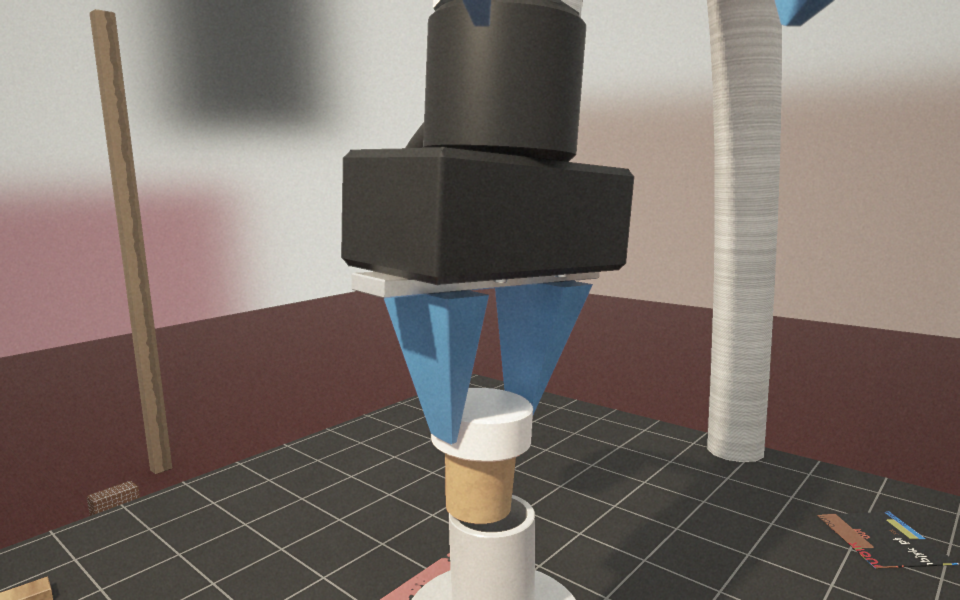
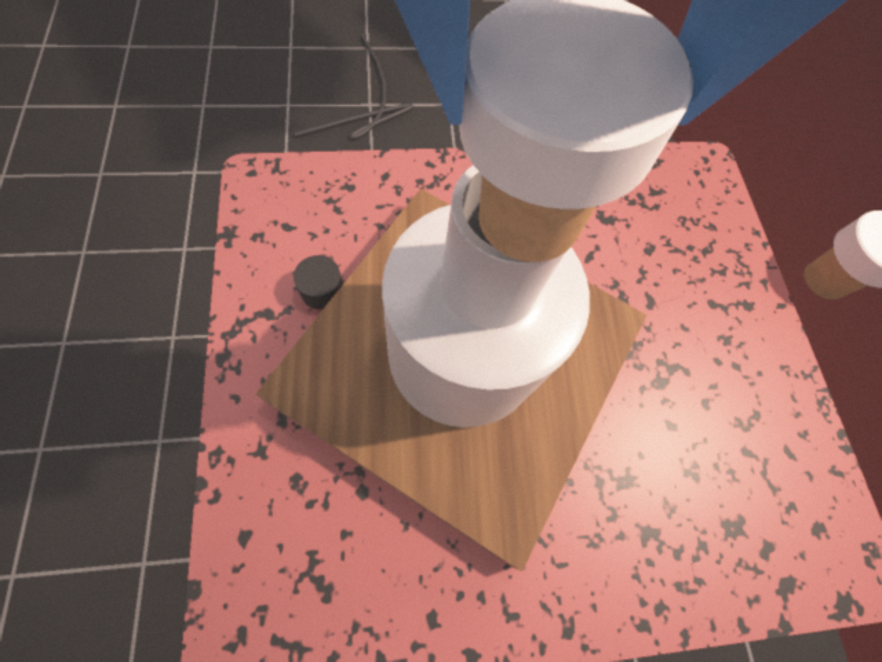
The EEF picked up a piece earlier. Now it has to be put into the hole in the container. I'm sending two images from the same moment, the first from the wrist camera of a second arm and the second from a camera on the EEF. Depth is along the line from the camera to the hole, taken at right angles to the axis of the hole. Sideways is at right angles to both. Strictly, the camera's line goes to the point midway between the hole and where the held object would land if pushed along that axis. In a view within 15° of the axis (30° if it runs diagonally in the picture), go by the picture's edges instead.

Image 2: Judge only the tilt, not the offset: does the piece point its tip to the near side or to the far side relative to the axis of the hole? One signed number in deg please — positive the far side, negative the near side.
0

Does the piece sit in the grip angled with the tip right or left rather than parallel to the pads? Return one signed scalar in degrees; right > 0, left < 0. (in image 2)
-1

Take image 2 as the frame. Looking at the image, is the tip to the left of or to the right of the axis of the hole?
Right

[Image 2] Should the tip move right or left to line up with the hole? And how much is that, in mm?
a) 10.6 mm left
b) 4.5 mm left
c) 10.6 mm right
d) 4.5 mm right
b

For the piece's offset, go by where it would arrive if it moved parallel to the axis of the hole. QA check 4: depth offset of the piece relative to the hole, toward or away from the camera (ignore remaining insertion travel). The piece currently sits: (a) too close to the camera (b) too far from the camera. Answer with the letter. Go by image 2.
a

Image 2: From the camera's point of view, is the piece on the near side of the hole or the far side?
The near side.

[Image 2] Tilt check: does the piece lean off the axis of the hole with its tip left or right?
Right

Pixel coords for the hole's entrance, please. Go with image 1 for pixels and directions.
[491, 512]

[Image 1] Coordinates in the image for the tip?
[478, 506]

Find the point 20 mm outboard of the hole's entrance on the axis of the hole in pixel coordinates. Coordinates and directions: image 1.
[490, 468]

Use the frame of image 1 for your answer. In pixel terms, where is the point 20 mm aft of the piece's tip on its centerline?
[480, 462]

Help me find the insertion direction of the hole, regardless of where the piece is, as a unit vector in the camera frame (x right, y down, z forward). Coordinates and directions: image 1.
[0.02, 0.98, 0.20]

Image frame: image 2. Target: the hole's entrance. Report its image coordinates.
[516, 206]

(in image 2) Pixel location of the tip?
[529, 218]

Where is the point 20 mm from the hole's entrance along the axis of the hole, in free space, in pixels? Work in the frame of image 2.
[535, 153]

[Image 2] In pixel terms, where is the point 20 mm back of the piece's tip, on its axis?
[546, 164]

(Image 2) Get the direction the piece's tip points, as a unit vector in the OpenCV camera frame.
[-0.02, 0.40, 0.92]

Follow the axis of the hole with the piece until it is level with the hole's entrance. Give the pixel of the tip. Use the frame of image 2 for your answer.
[528, 222]

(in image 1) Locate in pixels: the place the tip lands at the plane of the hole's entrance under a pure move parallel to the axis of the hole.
[478, 510]
